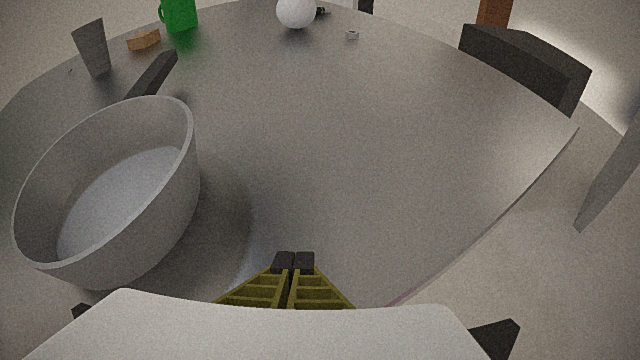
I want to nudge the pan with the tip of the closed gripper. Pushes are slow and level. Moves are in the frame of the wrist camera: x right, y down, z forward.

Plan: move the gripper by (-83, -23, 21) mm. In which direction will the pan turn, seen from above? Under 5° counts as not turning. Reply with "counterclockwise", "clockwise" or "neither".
neither

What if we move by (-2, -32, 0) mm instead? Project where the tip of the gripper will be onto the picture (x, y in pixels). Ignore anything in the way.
(290, 195)
